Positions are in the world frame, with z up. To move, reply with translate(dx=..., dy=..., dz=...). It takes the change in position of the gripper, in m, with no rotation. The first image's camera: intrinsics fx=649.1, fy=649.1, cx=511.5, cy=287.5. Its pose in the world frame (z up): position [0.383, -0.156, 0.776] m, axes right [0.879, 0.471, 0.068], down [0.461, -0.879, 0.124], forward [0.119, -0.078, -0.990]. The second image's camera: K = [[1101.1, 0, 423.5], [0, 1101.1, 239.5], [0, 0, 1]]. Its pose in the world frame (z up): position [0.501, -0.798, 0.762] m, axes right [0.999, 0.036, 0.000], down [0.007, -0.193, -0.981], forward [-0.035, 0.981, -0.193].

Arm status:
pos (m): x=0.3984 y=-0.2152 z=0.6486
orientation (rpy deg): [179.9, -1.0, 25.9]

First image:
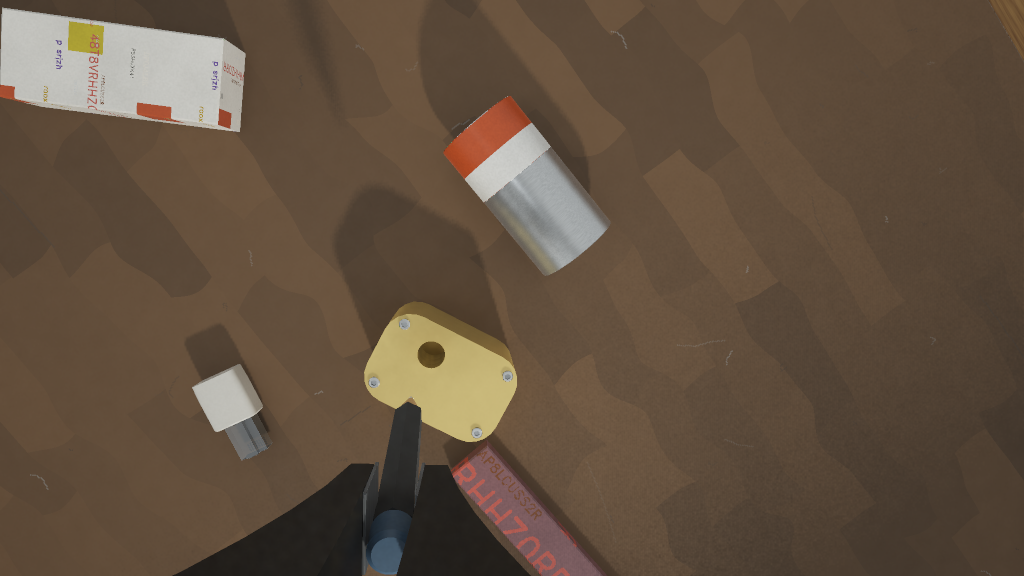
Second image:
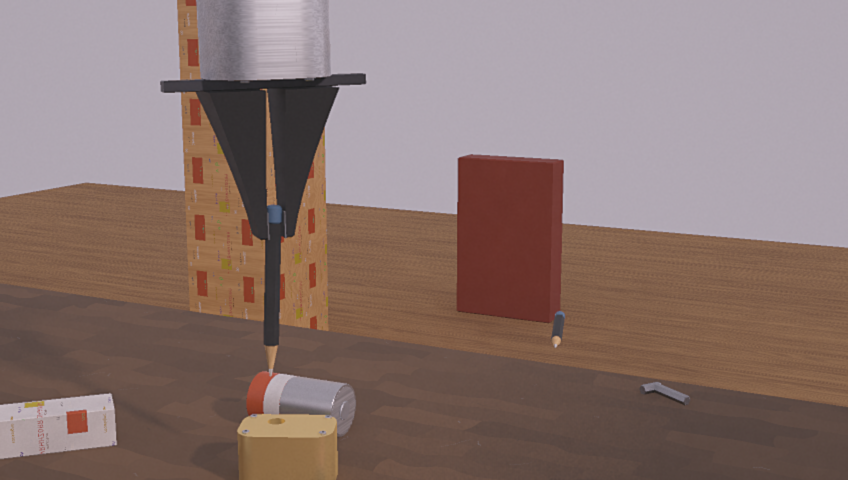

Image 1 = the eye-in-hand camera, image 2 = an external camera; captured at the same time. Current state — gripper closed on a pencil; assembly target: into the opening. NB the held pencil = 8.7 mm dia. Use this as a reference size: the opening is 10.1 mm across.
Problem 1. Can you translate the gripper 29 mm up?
translate(dx=0.0000, dy=0.0000, dz=0.0290)
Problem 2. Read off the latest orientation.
[179.9, -1.0, 25.9]
